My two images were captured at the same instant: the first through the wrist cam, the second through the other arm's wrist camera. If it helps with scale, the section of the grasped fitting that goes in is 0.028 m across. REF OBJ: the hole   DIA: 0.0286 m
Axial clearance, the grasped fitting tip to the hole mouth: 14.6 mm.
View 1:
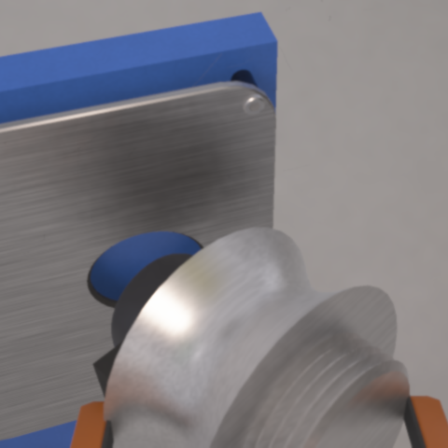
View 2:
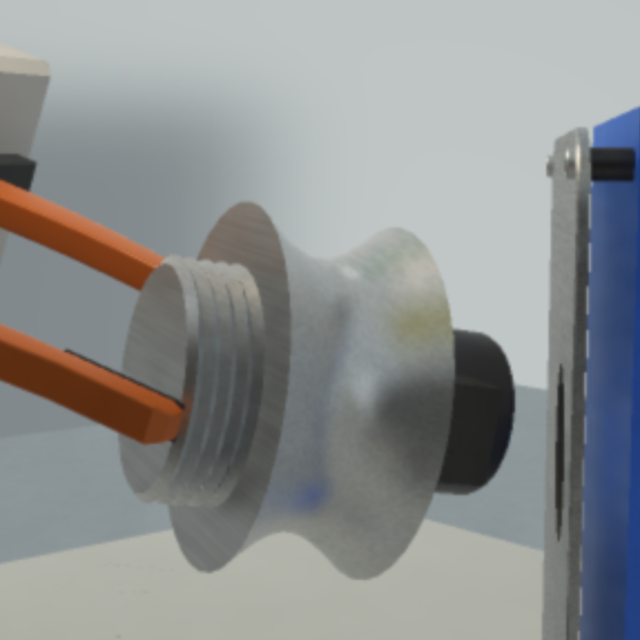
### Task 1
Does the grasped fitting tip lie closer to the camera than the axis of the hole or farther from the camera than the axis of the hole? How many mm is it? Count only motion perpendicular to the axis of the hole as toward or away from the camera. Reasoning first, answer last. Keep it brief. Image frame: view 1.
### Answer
View 1: tip at (158, 305), hole at (148, 272)
View 2: tip at (474, 413), hole at (559, 452)
Let g be the gap along the axis, d the offset away from view 1's camera, and s the offset to the right in view 1
s ≈ 0.4 mm
In view 1 it looks 7.8 mm out along the axis: 0.8 g + 0.6 d = 7.8
In view 2 it looks -6.3 mm across the axis (down is positive): 0.99 d + 0.16 s = -6.3
Solving: g = 14.6 mm, d = -6.4 mm
Answer: closer, 6.4 mm
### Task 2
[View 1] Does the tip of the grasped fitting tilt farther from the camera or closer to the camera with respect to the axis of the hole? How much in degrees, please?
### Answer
farther, 9°
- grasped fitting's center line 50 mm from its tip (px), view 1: (324, 433)
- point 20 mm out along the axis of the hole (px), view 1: (165, 339)
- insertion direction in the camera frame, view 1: [-0.29, -0.68, 0.67]
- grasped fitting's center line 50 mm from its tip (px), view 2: (193, 382)
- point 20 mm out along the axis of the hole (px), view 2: (442, 450)
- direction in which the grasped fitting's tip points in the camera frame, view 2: [0.88, 0.12, 0.45]
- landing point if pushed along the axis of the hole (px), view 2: (560, 415)
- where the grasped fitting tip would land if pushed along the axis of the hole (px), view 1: (146, 256)
